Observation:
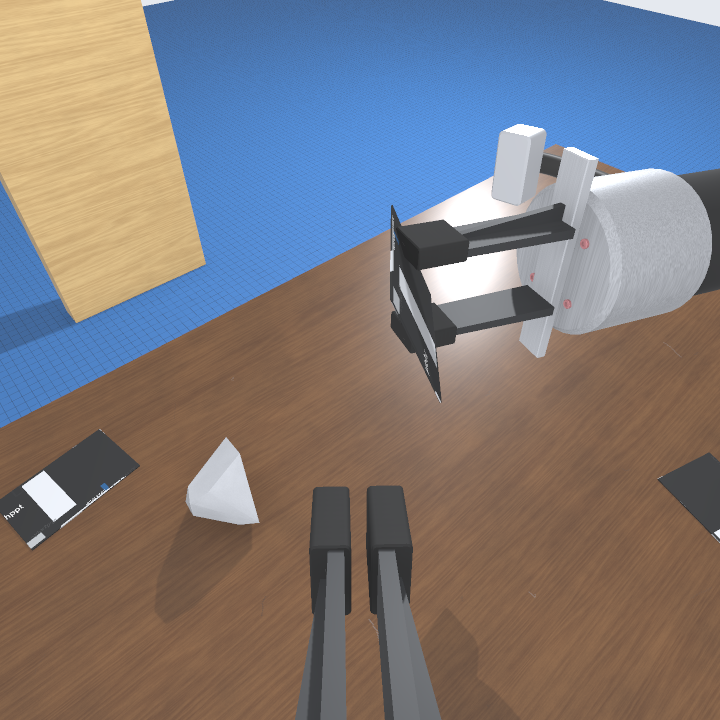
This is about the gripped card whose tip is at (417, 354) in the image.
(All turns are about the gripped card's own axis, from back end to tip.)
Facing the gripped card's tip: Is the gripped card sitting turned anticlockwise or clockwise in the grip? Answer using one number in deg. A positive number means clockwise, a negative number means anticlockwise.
-25

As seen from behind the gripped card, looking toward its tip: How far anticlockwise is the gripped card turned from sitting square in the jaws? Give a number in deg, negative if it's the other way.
-25

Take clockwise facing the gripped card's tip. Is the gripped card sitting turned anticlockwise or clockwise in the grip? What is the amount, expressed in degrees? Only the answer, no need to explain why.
25° anticlockwise

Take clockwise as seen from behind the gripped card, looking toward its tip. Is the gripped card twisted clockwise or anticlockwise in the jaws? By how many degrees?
25° clockwise
